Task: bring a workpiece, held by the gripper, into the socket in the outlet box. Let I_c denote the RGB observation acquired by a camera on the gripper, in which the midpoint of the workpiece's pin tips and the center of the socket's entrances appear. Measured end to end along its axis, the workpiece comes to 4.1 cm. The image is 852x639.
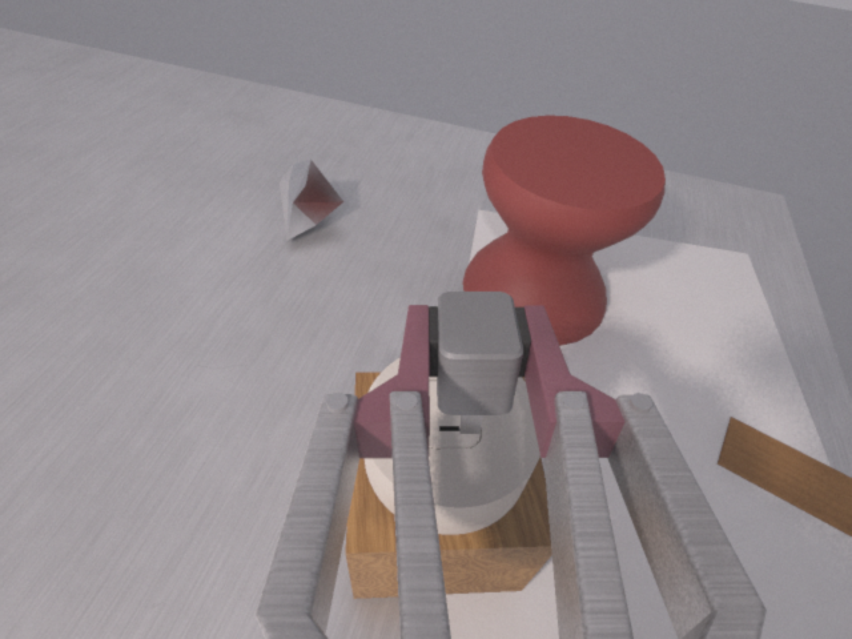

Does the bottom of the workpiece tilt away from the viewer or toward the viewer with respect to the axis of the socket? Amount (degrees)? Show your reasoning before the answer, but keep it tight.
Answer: Bottom at (468, 416)
30 mm back along its center line: (475, 350)
If it were straight, that would be at (482, 360)
The difference has a component of 8.4 px away from the viewer
At about 2.83 px/mm, that's 8.4 / 2.83 = 3.0 mm
Its upper end leans asin(3.0 / 30) = 6° that way, so its bottom points toward the viewer
Answer: 6° toward
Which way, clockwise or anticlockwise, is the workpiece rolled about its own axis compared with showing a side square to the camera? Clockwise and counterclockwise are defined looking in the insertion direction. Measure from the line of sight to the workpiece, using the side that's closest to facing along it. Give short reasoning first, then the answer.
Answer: Across its bottom, its midline runs from (458, 416) to (478, 416)
Square to the camera, that would run from (458, 414) to (478, 417)
So it's rolled about 9° anticlockwise
Answer: Anticlockwise
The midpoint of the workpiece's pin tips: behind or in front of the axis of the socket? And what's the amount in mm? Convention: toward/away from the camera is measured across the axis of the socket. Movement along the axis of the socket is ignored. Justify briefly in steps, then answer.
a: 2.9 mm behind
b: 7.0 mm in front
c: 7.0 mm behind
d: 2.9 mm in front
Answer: Bottom at (468, 416), socket at (448, 412)
Gap along the axis ≈ 12.3 mm
Pushed straight in, it lands at (463, 434)
Its miss has a component of 18.0 px toward the viewer
Scale that way ≈ 2.56 px/mm
Offset = 18.0 / 2.56 = 7.0 mm
Answer: b
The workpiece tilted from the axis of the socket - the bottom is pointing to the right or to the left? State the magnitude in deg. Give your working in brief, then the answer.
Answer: Bottom at (468, 416)
30 mm back along its center line: (475, 350)
If it were straight, that would be at (482, 360)
The difference has a component of 9.0 px to the left
At about 3.63 px/mm, that's 9.0 / 3.63 = 2.5 mm
Its upper end leans asin(2.5 / 30) = 5° that way, so its bottom points to the right
Answer: 5° right
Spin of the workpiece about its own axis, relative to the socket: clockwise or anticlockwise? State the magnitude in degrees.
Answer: 3° clockwise
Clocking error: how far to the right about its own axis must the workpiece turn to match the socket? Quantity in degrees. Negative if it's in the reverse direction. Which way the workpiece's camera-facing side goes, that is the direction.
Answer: 3
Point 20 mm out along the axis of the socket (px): (454, 379)
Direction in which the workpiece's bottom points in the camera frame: [-0.02, 0.74, 0.67]
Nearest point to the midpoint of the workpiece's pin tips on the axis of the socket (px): (451, 393)
